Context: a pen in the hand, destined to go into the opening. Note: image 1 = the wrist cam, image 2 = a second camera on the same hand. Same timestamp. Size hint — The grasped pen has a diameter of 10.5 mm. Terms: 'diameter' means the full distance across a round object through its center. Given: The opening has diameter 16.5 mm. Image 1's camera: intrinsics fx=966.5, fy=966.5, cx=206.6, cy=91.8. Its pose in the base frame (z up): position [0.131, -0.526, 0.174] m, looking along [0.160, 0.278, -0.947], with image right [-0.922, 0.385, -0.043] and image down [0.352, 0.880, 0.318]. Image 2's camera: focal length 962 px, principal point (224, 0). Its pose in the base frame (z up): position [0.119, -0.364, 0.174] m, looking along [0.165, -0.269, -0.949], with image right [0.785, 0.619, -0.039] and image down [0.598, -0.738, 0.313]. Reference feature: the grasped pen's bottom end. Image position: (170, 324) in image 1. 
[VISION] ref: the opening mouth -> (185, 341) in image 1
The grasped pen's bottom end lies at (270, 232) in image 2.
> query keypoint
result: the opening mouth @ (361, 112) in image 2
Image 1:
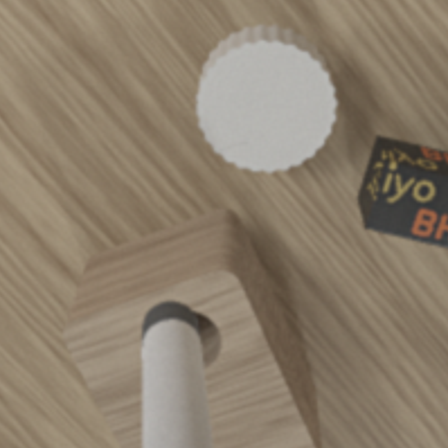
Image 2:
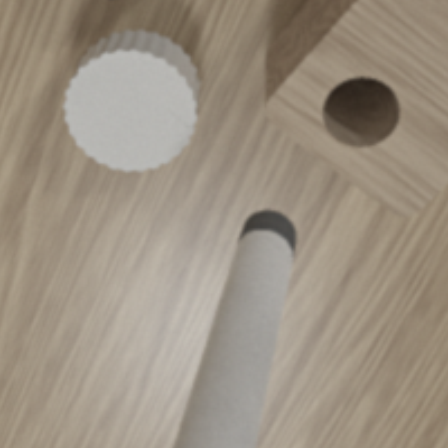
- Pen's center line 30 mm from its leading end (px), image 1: (175, 412)
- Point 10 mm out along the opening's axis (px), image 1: (182, 368)
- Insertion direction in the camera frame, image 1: [0.04, -0.32, 0.95]
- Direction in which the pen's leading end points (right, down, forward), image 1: [-0.07, -0.23, 0.97]
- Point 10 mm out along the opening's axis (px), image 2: (366, 133)
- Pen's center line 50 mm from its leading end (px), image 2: (224, 408)
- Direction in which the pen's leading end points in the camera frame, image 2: [0.17, -0.26, 0.95]
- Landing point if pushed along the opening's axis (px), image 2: (269, 160)
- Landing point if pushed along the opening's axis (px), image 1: (180, 251)
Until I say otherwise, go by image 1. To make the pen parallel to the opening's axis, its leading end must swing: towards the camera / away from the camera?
Towards
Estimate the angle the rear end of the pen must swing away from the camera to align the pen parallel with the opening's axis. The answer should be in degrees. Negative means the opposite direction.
6.0
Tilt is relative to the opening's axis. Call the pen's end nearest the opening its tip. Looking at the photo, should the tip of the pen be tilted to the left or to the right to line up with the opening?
To the right.
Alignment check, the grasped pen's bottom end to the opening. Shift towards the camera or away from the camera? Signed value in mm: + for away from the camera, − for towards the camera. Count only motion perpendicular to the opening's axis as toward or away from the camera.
22
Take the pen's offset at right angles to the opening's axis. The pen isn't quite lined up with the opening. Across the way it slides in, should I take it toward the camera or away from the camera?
away
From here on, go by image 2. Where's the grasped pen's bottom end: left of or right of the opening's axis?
Left
